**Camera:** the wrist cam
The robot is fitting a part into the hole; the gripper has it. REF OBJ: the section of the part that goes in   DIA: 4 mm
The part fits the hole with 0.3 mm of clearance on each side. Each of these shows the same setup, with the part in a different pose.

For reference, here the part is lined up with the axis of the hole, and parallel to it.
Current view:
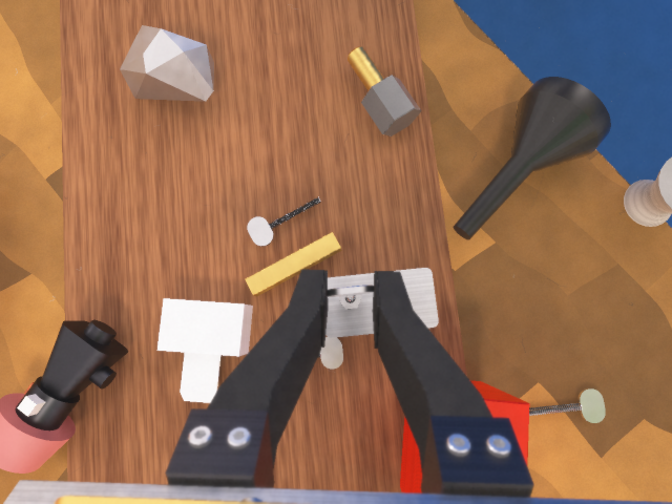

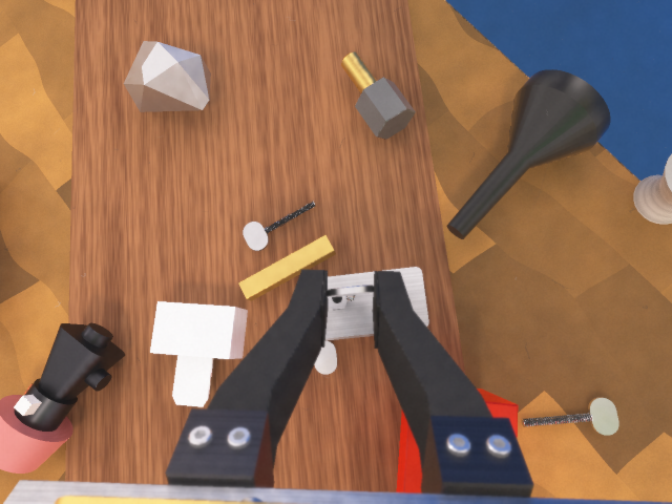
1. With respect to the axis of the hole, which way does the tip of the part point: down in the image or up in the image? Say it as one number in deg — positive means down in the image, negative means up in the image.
-3

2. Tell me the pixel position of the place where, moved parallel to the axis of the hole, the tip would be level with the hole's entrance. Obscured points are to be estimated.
(351, 298)

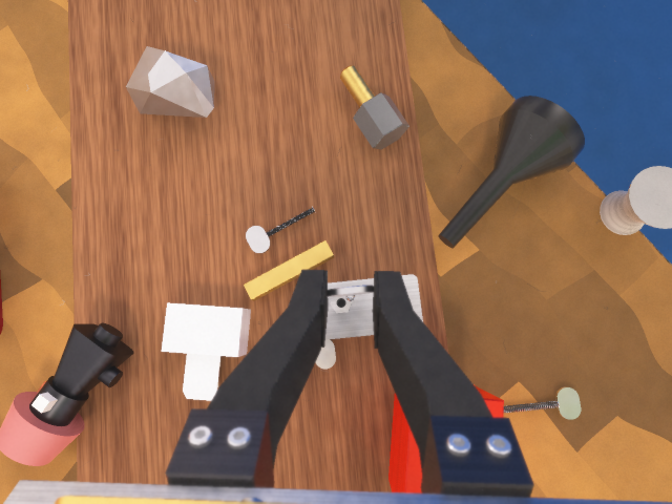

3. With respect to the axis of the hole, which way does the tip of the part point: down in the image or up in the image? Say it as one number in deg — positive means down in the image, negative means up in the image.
0

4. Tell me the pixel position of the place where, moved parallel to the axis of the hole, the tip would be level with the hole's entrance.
(350, 299)
